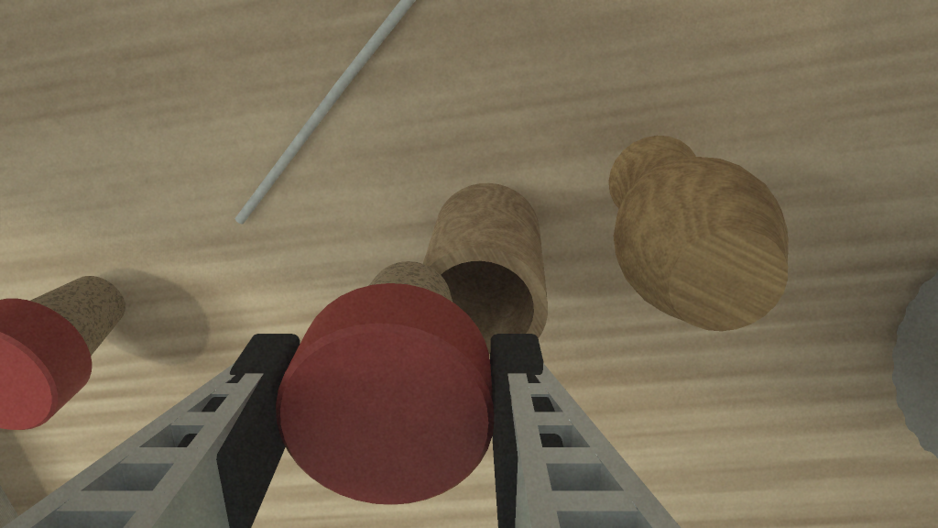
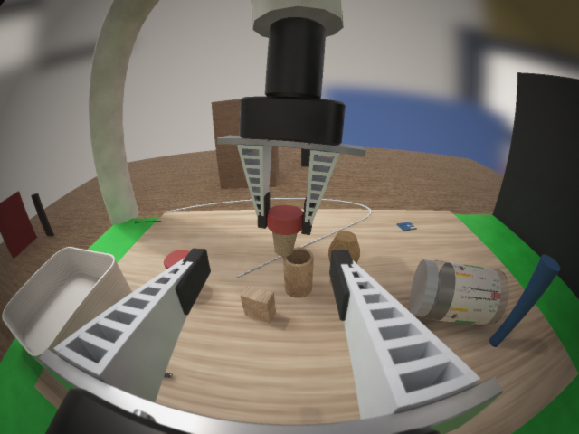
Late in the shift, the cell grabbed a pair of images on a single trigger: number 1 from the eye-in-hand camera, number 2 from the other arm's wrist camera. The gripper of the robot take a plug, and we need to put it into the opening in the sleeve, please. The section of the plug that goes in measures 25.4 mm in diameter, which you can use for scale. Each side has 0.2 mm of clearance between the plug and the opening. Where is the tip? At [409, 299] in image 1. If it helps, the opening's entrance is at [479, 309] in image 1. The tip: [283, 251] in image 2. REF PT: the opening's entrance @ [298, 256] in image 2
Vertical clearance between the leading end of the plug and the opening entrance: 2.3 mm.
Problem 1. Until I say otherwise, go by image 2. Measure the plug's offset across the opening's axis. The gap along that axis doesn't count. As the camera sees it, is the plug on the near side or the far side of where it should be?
the far side
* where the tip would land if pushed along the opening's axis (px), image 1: [411, 294]
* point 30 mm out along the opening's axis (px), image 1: [471, 387]
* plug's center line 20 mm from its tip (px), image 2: [284, 235]
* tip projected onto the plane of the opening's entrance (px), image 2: [283, 252]
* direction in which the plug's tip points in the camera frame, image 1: [0.00, -0.37, 0.93]
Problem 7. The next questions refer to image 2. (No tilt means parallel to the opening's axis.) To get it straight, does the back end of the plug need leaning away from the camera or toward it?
Toward the camera
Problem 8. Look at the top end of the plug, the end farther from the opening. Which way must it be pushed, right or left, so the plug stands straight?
Left
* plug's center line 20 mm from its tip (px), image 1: [401, 342]
